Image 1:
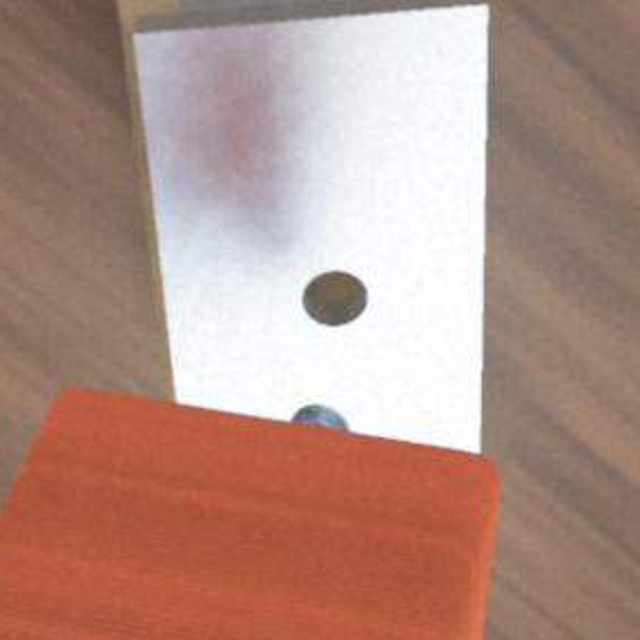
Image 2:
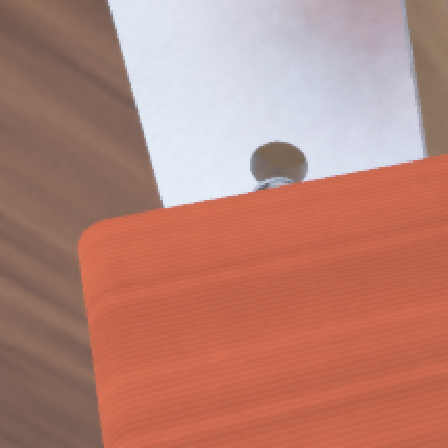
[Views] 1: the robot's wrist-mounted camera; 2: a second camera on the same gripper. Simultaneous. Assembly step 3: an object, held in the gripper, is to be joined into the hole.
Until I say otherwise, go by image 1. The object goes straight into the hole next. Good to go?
Not yet. Swing the object's tail end 15 deg to the right and 4 deg further from the camera, pivoting on its tip. Shift the object 2.8 mm to the right and 4.6 mm nearer to the camera. Then push it straight in.
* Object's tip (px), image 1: (320, 427)
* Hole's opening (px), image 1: (335, 299)
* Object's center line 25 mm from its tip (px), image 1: (254, 614)
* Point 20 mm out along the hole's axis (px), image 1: (351, 419)
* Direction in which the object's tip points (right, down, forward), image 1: [0.29, -0.44, 0.85]
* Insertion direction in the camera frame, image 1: [0.03, -0.48, 0.88]
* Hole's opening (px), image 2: (279, 166)
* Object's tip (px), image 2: (275, 200)
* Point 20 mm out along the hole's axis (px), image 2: (252, 269)
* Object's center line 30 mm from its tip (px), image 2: (323, 402)
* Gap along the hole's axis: 14.8 mm
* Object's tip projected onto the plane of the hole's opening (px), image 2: (293, 129)
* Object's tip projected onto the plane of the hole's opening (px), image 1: (311, 339)
